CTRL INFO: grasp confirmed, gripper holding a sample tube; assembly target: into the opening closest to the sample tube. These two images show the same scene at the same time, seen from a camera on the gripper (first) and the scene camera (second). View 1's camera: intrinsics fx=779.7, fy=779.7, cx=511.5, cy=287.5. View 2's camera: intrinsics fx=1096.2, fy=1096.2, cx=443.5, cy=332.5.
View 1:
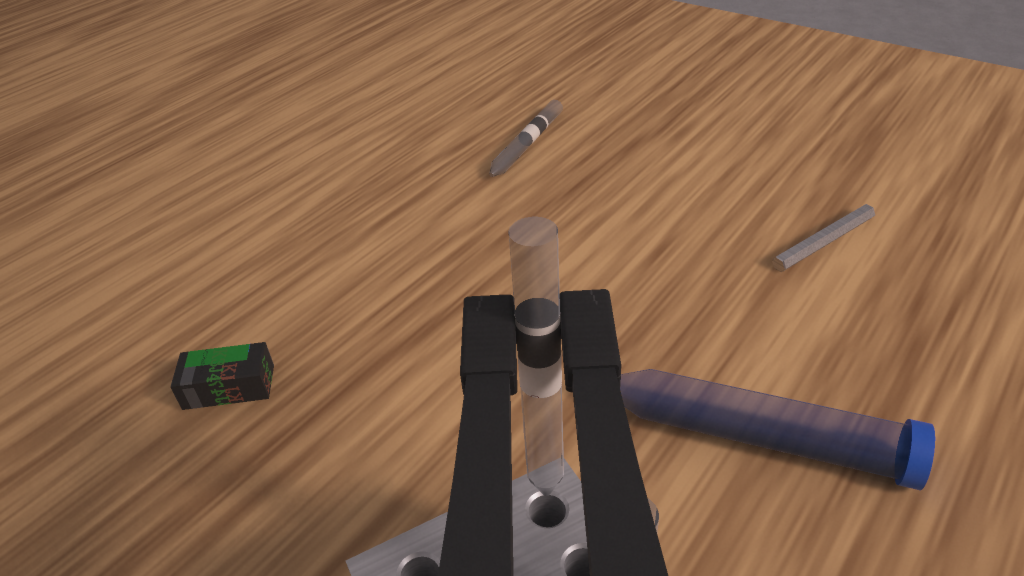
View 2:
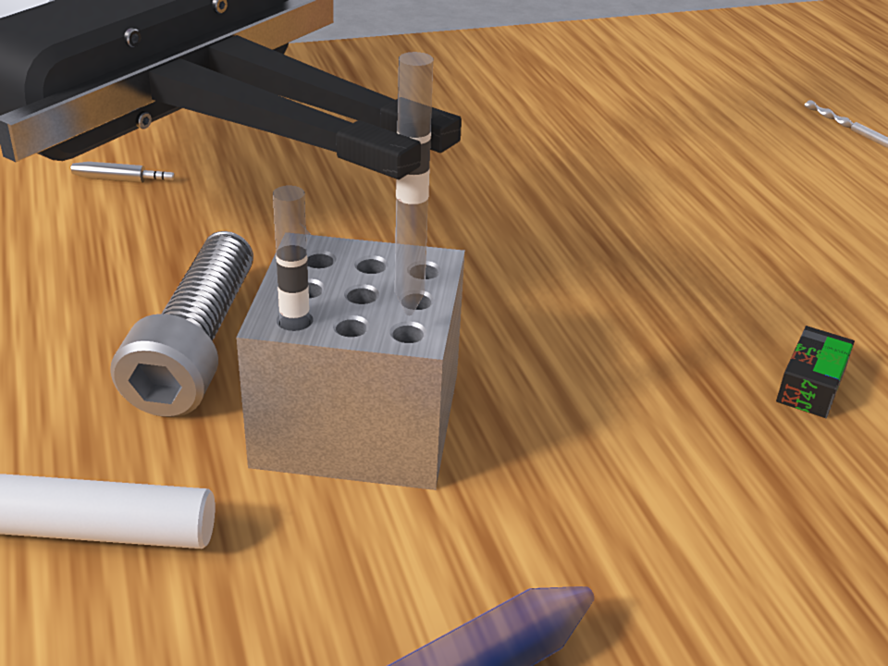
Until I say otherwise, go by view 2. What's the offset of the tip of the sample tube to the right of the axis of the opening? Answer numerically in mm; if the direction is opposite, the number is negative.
0
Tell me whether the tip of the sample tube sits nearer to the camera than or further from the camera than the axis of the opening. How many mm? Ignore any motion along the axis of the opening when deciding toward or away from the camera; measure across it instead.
0 mm
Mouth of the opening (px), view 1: [547, 508]
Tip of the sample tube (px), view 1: [546, 492]
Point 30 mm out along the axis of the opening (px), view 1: [543, 429]
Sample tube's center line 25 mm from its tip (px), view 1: [542, 424]
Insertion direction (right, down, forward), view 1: [0.06, 0.76, 0.65]
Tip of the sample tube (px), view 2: [409, 313]
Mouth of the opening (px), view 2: [408, 332]
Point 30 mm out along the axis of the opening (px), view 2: [410, 244]
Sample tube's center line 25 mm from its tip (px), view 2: [411, 239]
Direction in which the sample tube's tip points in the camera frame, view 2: [-0.04, 0.80, 0.59]
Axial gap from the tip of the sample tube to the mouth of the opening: 7 mm
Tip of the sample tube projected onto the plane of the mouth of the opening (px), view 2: [408, 332]
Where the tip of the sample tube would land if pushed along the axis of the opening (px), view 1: [547, 508]
